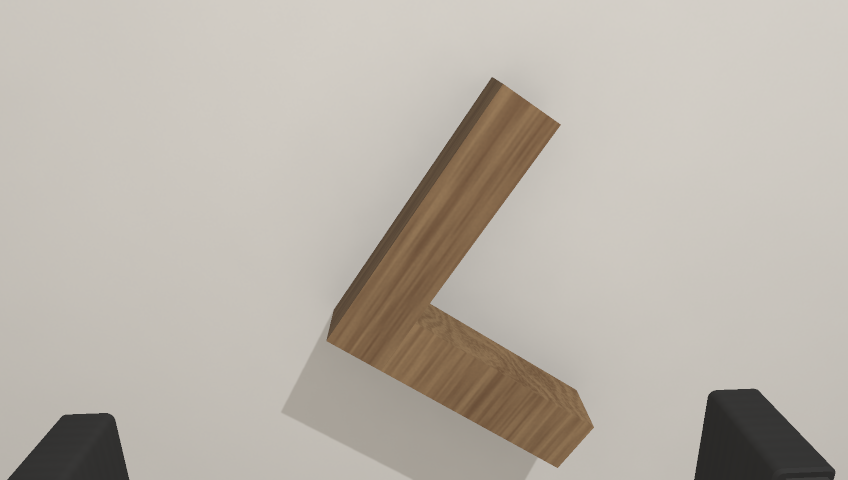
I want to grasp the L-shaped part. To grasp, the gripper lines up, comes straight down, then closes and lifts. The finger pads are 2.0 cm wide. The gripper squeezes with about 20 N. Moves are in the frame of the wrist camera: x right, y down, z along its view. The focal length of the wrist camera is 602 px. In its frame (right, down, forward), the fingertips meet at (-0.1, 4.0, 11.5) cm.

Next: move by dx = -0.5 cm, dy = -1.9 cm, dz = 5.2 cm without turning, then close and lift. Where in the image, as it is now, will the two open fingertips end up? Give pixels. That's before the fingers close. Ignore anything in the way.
(201, 323) and (595, 310)

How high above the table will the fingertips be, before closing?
1.2 cm

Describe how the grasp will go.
It's held firmly, and lifts cleanly.
